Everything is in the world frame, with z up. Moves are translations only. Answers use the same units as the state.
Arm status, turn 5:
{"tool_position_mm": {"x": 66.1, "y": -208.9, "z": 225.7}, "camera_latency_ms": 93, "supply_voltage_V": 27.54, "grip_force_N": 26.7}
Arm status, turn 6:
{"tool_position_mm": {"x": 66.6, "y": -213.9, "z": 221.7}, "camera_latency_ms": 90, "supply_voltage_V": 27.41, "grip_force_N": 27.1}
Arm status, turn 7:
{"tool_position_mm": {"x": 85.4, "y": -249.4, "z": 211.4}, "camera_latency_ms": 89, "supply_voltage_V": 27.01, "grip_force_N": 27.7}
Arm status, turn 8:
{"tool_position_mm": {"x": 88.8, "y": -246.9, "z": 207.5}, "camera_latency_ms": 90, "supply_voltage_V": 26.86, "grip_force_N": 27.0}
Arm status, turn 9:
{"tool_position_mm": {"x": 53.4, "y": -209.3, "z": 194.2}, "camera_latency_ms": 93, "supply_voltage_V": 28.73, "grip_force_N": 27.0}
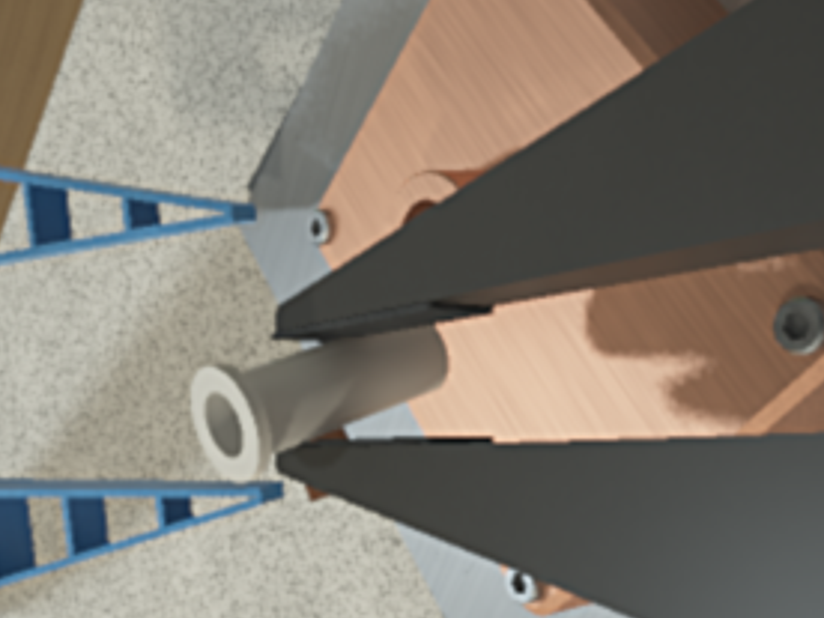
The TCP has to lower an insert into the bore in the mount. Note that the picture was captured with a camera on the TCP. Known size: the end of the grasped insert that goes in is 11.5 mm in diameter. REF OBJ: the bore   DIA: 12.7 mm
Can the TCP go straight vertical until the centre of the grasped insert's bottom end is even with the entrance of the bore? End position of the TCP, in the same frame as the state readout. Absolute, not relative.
{"x": 53.4, "y": -209.3, "z": 185.0}
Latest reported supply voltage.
28.73 V
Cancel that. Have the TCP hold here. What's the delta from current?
{"x": 0.0, "y": 0.0, "z": 0.0}
